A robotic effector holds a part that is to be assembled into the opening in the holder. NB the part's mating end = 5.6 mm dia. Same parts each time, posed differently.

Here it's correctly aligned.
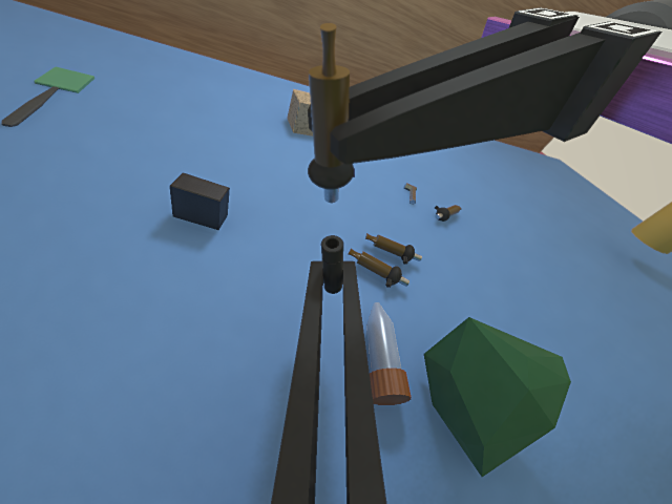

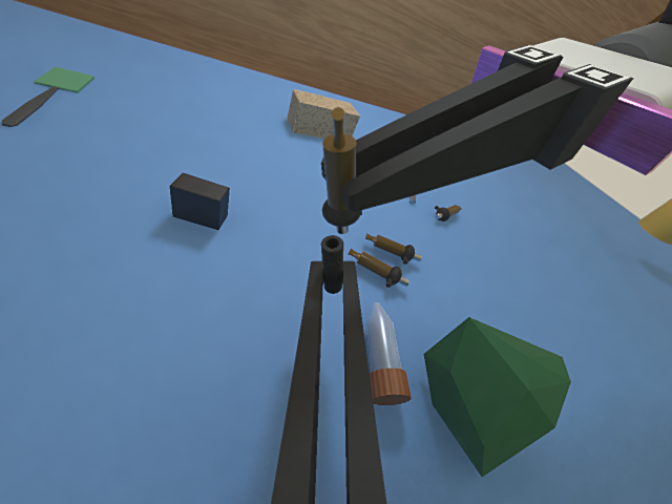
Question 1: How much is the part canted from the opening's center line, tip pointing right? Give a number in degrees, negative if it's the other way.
2
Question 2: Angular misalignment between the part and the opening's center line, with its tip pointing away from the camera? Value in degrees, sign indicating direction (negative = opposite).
2
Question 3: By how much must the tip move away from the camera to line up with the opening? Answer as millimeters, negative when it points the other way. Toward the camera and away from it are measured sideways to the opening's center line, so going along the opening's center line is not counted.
-2.3
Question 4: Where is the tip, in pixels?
[342, 229]
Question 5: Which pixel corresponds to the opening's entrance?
[332, 243]

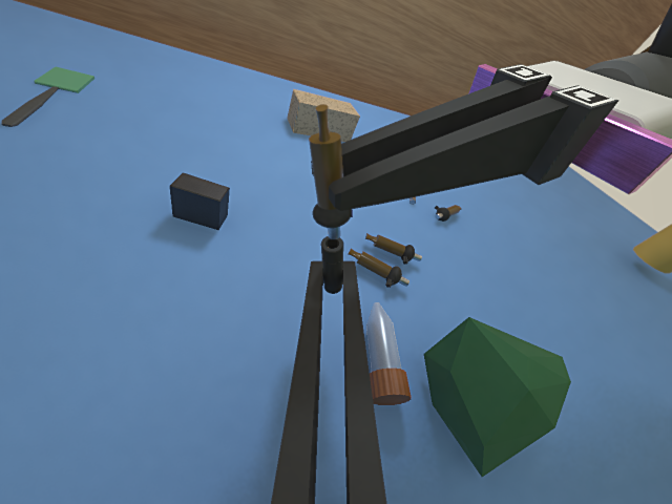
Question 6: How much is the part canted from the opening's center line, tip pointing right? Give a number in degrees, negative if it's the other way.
4
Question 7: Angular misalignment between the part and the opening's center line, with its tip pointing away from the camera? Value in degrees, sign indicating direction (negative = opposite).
-8
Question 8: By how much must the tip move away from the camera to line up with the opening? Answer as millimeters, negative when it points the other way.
0.6
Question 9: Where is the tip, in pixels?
[334, 235]
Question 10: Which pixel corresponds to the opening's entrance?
[332, 243]

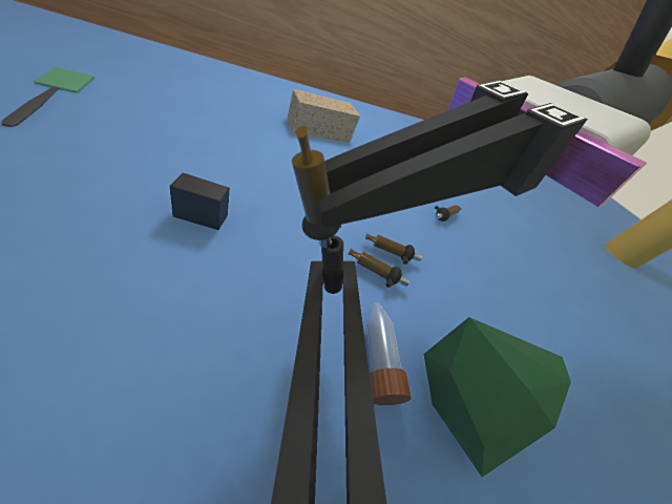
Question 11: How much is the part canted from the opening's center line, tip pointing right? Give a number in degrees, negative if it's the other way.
6
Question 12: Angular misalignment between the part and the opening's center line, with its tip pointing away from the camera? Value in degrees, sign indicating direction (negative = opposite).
-1
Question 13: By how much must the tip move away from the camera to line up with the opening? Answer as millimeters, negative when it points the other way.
1.4
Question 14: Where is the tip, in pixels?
[325, 243]
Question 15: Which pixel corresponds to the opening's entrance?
[332, 243]

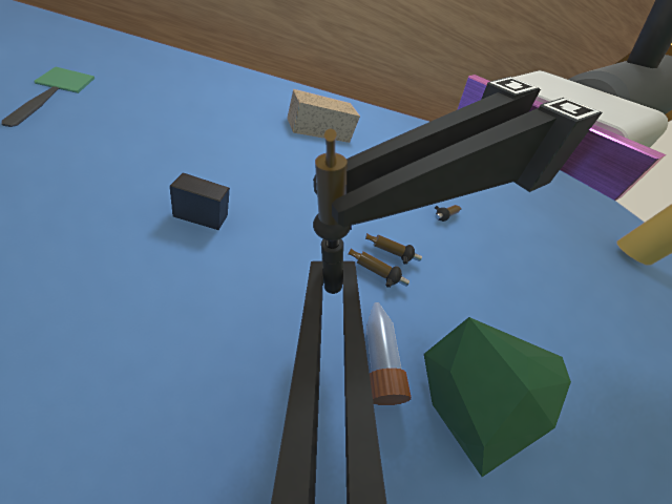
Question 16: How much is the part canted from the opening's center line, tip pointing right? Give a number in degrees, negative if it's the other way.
0
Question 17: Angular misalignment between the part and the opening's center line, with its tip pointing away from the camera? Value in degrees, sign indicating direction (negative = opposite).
0
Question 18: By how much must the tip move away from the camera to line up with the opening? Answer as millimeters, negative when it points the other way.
0.1
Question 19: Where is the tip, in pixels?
[332, 243]
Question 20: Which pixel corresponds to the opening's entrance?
[332, 243]

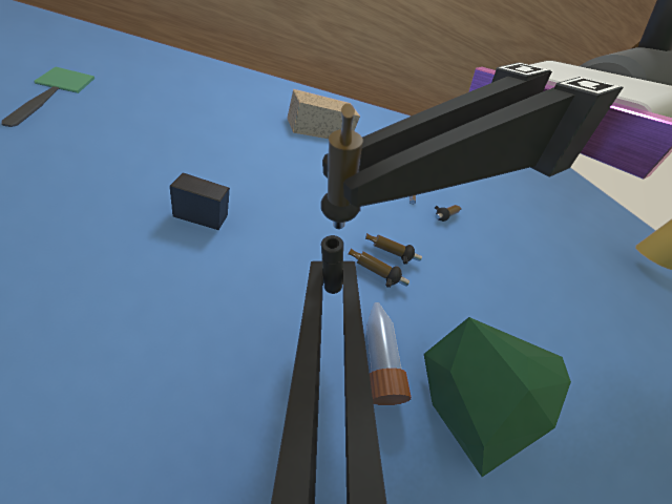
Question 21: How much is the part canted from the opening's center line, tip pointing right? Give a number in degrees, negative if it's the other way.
-2
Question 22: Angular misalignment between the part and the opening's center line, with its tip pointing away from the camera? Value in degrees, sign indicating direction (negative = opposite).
5
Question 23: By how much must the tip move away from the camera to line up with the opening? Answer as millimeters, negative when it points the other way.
-4.2
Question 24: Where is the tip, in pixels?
[338, 224]
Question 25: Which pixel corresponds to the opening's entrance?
[332, 243]

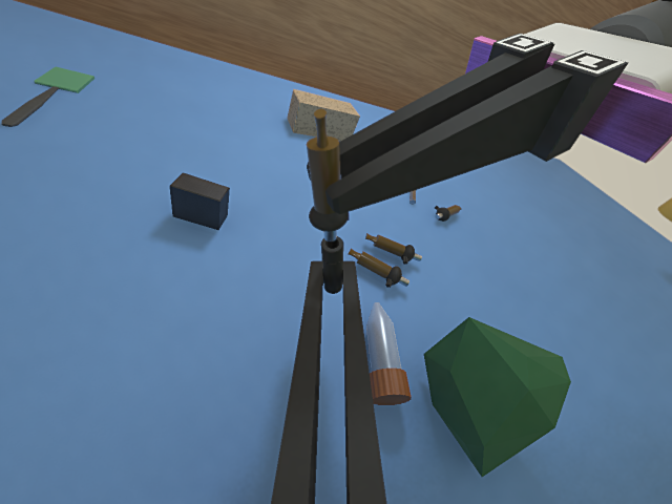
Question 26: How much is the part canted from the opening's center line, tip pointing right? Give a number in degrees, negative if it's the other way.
2
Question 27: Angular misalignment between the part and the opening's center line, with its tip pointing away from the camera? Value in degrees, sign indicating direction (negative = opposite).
-5
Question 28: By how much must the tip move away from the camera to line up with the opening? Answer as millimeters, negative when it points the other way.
1.2
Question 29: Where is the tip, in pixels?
[330, 237]
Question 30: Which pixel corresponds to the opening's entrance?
[332, 243]

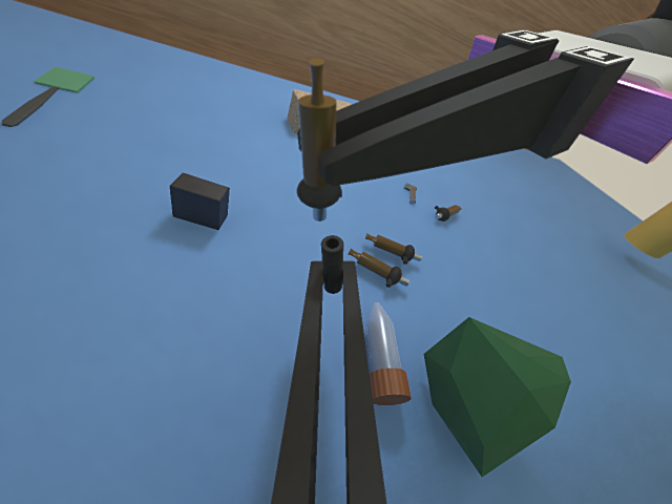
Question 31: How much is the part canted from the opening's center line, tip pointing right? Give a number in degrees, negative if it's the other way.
-2
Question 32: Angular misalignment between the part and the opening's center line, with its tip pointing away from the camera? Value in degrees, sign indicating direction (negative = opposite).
-4
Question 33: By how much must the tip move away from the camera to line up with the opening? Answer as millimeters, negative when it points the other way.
2.6
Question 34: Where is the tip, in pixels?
[319, 216]
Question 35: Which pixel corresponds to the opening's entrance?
[332, 243]
